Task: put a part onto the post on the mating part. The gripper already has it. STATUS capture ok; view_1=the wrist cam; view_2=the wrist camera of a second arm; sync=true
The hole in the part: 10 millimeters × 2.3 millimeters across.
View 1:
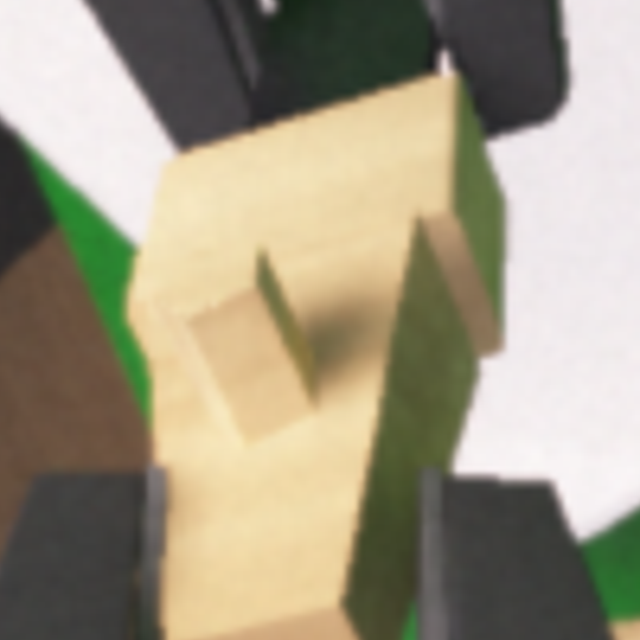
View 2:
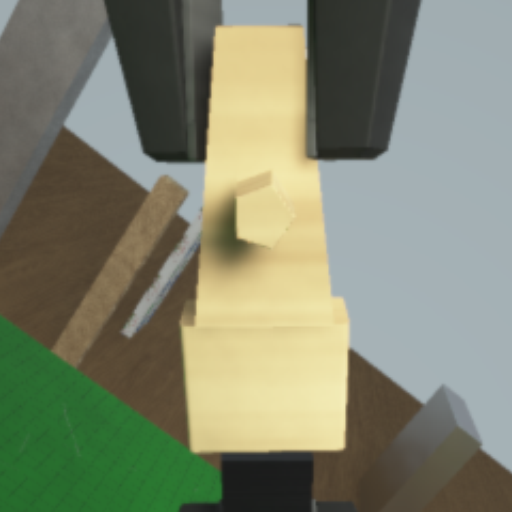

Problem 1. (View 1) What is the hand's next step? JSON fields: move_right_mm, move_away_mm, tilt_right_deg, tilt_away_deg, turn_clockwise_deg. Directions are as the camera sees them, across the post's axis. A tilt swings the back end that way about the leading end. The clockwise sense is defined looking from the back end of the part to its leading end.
{"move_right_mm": 0.0, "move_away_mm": 0.0, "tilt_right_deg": 0, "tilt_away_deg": 0, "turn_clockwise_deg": 0}

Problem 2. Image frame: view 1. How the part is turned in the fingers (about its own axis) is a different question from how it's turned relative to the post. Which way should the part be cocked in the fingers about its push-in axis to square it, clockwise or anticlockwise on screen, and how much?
clockwise, 22°

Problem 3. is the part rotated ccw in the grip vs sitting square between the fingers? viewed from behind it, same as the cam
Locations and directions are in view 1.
yes

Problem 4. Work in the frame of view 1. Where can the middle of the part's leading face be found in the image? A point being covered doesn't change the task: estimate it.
(333, 181)

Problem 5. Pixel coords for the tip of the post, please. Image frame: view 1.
(336, 157)

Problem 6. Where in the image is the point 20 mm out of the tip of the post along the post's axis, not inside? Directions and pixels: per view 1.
(306, 384)

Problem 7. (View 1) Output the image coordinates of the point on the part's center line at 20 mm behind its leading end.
(306, 418)

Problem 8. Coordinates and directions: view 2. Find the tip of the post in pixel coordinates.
(266, 456)

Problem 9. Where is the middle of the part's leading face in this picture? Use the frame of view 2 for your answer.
(266, 435)

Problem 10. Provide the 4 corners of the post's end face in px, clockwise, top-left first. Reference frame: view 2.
(221, 452), (312, 451), (313, 460), (220, 461)

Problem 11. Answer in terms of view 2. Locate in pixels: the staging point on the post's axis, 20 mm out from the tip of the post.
(264, 263)

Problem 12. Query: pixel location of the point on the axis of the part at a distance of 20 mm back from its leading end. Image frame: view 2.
(263, 236)

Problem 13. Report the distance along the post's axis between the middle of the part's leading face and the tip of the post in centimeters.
0.24 cm

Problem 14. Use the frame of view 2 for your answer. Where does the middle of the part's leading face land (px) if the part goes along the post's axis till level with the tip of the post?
(266, 456)

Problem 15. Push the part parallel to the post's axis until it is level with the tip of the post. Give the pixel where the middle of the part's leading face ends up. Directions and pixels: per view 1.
(337, 157)
